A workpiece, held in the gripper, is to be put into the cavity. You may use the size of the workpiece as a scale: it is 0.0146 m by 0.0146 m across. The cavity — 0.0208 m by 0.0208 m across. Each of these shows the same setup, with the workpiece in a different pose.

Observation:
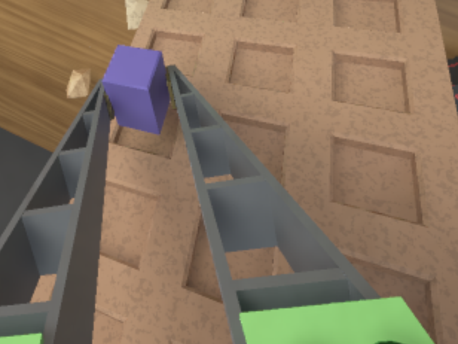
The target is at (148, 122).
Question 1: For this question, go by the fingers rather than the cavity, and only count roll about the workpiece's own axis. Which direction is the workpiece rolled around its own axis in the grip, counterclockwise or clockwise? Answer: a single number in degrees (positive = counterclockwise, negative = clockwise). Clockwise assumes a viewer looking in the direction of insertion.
-25

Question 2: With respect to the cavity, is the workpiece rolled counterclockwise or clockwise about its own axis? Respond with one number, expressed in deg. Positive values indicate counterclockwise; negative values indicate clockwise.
0

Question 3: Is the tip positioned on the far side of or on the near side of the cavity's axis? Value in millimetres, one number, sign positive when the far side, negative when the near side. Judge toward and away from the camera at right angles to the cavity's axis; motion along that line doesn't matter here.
-1.9

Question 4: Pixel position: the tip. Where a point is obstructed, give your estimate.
(145, 112)

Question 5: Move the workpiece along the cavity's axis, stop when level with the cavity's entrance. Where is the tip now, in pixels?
(149, 126)

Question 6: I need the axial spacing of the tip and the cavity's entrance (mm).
9.7 mm

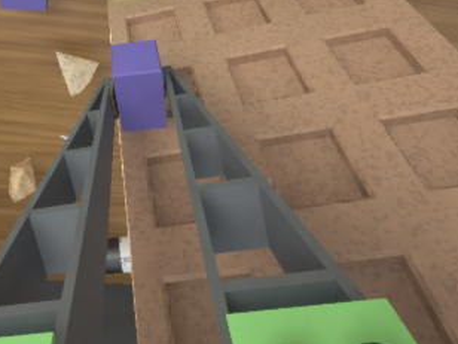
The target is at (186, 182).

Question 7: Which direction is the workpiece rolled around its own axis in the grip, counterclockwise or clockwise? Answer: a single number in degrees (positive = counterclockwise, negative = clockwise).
0

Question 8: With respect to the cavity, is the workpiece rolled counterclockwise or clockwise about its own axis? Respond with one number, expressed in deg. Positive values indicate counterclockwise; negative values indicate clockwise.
-1

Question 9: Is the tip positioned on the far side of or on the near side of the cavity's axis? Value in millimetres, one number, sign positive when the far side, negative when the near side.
26.5

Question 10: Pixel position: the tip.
(142, 113)

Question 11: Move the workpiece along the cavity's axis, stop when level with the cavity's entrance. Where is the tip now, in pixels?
(143, 115)

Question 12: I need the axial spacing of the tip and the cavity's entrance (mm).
1.2 mm

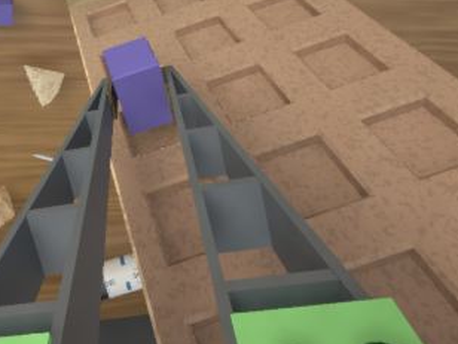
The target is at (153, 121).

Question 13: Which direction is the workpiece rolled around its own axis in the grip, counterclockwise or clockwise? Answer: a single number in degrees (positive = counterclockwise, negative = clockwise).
11

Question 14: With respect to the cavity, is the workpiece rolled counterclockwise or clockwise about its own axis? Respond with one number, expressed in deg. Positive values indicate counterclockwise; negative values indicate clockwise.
0

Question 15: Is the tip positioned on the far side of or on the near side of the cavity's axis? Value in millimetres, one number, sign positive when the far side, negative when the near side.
-1.3

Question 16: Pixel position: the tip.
(145, 113)

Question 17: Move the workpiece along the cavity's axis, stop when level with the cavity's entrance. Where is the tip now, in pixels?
(149, 125)

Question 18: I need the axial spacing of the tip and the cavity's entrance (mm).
6.7 mm

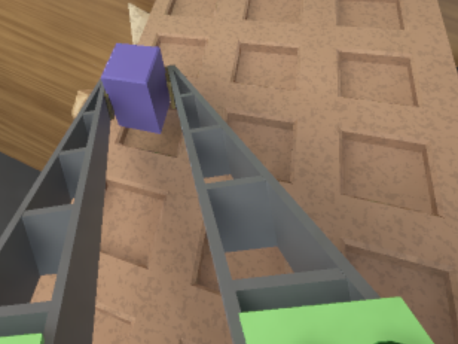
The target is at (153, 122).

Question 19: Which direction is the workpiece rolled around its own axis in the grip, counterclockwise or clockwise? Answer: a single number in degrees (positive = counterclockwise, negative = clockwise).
-24

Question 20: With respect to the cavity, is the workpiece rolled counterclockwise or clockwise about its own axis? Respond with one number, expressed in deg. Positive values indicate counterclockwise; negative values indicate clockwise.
0

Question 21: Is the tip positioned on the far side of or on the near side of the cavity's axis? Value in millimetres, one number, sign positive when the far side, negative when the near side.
-2.1

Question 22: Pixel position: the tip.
(145, 112)

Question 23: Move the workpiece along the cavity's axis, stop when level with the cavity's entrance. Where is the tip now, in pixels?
(150, 128)

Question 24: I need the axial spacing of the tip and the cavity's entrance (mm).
9.7 mm

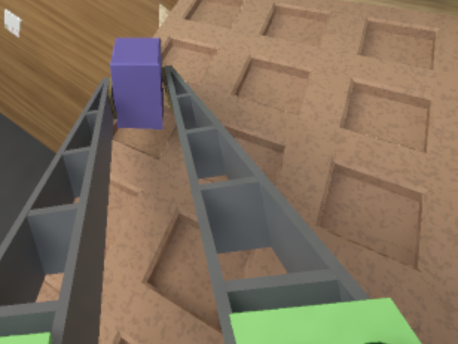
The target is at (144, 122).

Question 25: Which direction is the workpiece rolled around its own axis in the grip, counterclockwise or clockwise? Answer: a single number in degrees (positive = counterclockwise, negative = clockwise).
-9

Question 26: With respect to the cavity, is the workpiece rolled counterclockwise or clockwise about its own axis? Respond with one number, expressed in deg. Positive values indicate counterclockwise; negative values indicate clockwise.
25

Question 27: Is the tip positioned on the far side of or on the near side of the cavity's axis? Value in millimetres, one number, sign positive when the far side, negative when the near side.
-4.4

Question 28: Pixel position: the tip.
(141, 114)

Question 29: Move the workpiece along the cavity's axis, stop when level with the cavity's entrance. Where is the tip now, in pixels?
(146, 132)

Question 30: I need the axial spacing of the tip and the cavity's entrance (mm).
10.1 mm
